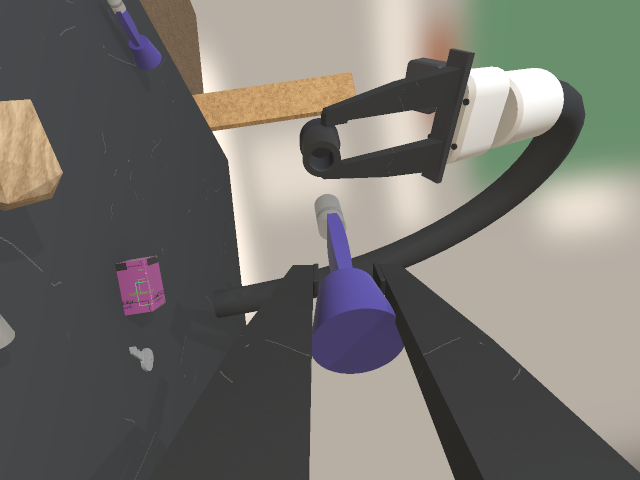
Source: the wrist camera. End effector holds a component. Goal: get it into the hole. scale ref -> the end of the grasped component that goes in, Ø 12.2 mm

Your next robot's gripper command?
Tilt the component's tail end 3 deg left, pivoting on its leading end. Shift the component 1.7 mm toward the camera. Then slide it straight in.
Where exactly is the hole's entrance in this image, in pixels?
(321, 159)
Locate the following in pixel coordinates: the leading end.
(326, 204)
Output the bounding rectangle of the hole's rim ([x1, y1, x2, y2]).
[309, 148, 333, 170]
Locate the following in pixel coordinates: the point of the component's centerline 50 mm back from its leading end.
(342, 271)
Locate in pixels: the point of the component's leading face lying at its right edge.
(338, 202)
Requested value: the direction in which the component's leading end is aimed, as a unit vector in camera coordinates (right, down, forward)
[-0.09, -0.58, 0.81]
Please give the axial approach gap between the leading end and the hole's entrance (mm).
48.7 mm
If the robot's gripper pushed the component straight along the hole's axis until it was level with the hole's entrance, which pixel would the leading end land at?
(321, 162)
